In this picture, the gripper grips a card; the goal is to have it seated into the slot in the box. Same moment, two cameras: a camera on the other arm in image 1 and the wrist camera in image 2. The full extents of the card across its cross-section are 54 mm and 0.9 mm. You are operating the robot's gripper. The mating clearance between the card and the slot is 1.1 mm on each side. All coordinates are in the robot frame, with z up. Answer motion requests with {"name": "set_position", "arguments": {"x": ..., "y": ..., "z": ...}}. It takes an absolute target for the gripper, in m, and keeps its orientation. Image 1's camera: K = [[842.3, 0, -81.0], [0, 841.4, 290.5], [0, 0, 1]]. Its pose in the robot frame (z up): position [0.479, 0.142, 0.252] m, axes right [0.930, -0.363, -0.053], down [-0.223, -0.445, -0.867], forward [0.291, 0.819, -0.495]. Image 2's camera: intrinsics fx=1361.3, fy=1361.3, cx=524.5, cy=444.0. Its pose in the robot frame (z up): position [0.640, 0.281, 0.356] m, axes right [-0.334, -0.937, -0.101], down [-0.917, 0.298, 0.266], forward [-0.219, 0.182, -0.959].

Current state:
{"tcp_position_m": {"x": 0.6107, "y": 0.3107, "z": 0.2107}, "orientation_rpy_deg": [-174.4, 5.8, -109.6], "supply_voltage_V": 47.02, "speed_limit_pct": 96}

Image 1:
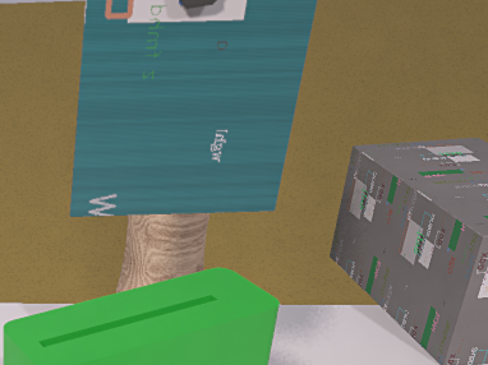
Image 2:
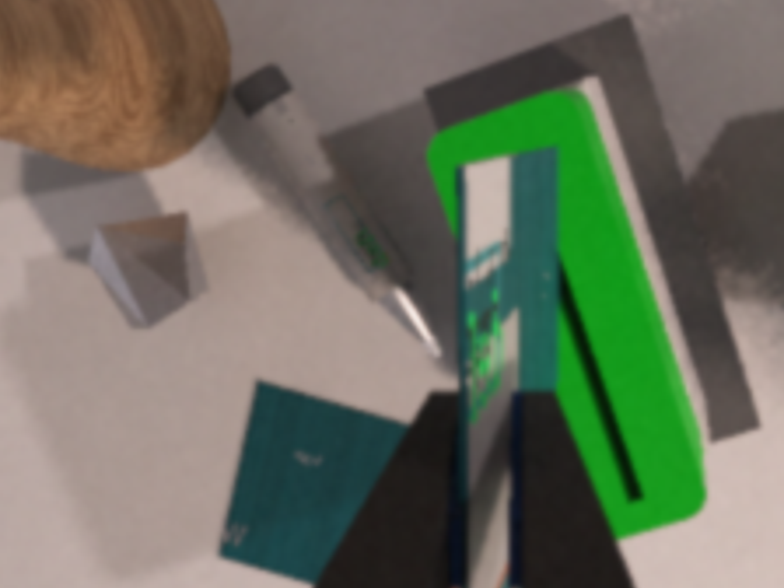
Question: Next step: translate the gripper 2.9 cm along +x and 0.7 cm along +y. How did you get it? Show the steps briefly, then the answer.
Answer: Now at {"x": 0.6107, "y": 0.3107, "z": 0.2107}
Move by {"x": 0.0290, "y": 0.0070, "z": 0.0000}
x: 0.6107 + 0.0290 = 0.6397
y: 0.3107 + 0.0070 = 0.3177
z: 0.2107 + 0.0000 = 0.2107
So: {"name": "set_position", "arguments": {"x": 0.6397, "y": 0.3177, "z": 0.2107}}
